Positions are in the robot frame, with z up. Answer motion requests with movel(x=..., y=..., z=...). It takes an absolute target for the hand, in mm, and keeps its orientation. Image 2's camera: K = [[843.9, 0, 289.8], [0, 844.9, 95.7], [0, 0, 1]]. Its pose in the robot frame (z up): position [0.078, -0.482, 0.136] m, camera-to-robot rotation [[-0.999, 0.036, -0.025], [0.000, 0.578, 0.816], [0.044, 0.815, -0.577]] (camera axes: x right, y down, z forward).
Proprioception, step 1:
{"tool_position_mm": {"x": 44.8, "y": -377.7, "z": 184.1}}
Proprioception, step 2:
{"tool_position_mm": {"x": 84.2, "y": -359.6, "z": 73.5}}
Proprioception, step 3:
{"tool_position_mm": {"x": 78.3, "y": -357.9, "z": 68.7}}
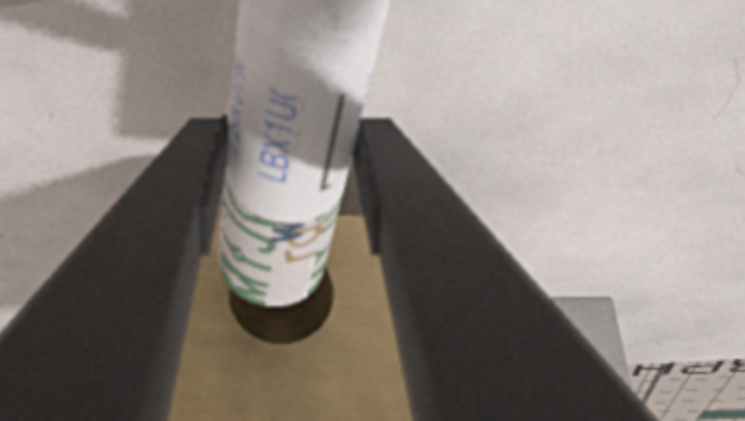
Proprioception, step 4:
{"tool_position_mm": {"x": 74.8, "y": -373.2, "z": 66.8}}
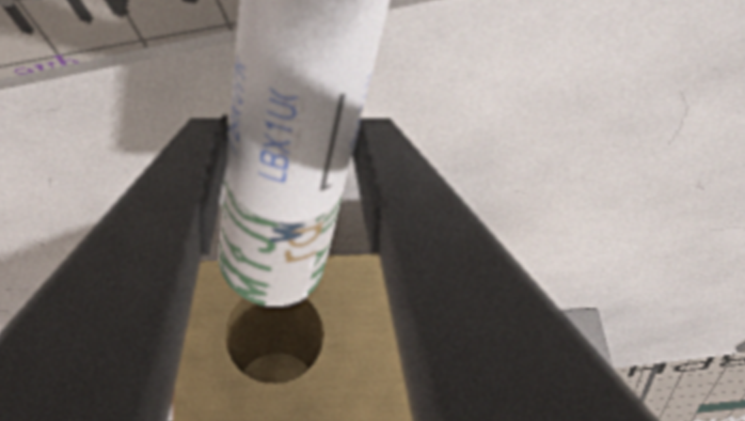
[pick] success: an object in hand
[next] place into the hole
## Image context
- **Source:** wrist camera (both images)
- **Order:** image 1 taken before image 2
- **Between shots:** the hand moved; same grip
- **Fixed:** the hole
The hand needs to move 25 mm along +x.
movel(x=99.8, y=-373.2, z=66.8)
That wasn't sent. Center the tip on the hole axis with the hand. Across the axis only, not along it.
movel(x=74.8, y=-373.2, z=69.5)
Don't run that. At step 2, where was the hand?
{"x": 84.2, "y": -359.6, "z": 73.5}
